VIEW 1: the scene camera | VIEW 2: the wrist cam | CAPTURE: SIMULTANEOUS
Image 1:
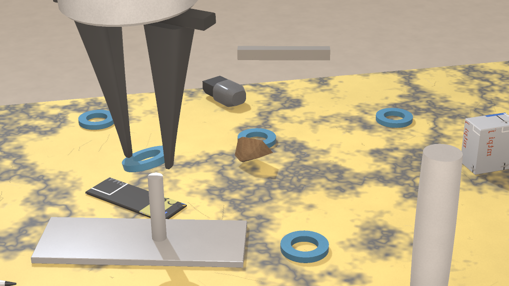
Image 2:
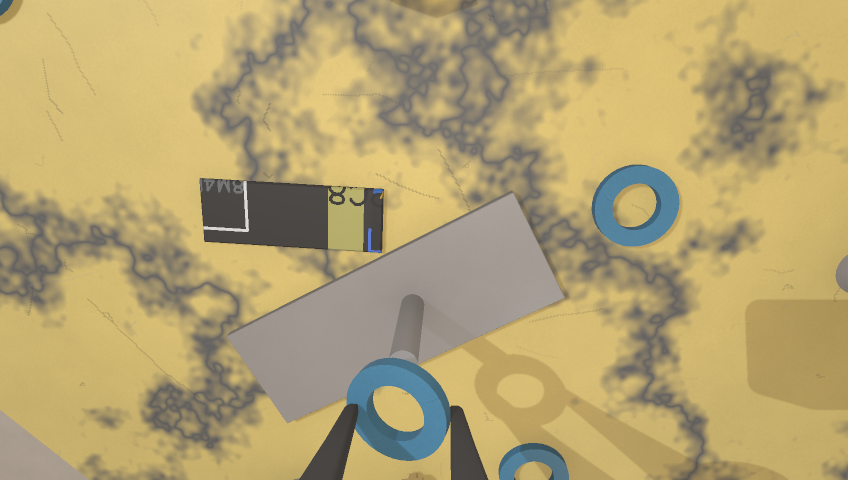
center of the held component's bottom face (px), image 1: [148, 162]
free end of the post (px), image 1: [155, 176]
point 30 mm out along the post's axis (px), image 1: [151, 129]
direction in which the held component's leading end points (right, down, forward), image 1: [0.25, 0.92, 0.29]
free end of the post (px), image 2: [402, 363]
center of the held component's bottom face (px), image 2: [400, 405]
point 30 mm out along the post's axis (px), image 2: [391, 430]
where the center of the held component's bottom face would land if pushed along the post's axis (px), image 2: [404, 380]
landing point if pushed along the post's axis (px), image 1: [149, 180]
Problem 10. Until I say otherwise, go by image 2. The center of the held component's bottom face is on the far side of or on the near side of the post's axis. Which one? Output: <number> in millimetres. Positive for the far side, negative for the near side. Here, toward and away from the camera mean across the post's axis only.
+5
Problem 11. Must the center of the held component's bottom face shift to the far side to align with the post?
no
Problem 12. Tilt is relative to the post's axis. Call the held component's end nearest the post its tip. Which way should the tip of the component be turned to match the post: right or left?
Left
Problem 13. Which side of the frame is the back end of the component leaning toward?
Left
